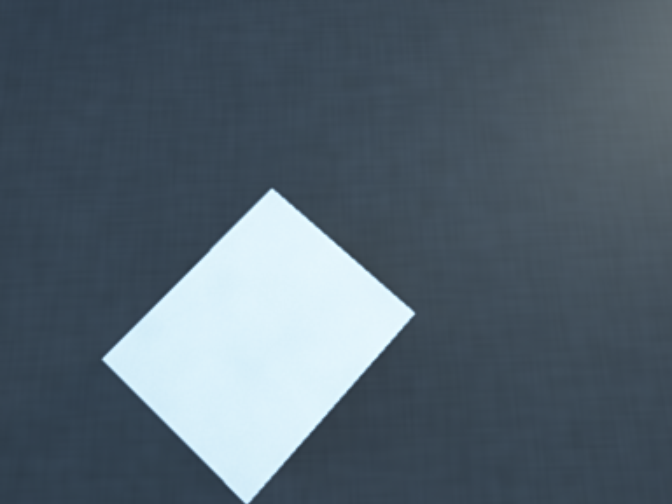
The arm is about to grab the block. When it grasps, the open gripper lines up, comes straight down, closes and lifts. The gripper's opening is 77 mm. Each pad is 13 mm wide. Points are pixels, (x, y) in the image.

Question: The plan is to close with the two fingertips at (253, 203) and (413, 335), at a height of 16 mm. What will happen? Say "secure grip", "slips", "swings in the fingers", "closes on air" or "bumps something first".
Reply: secure grip
